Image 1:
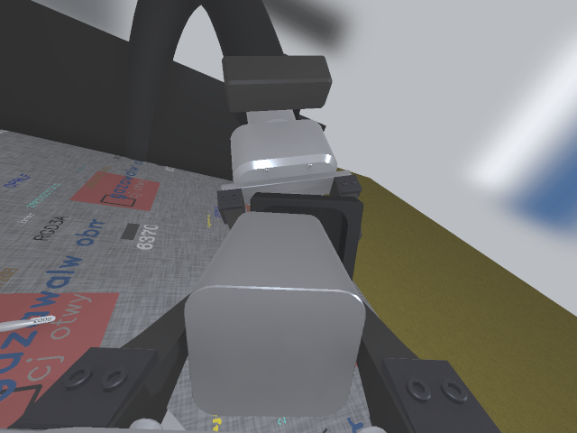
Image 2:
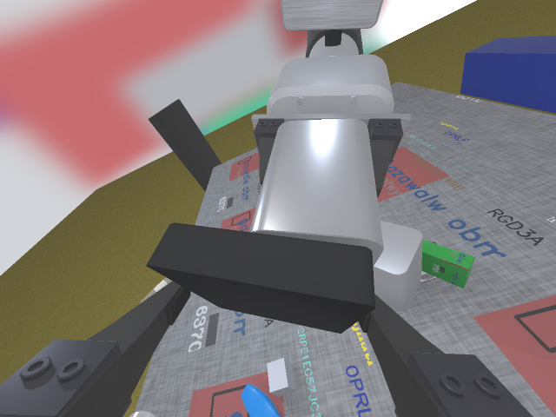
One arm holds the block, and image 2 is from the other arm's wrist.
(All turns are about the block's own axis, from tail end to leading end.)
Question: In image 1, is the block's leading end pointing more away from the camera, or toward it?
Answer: away
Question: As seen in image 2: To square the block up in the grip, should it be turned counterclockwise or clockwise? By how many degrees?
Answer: 1° clockwise
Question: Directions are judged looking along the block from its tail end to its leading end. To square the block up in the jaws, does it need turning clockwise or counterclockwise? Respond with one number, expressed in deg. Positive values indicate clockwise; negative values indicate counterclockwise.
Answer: -1
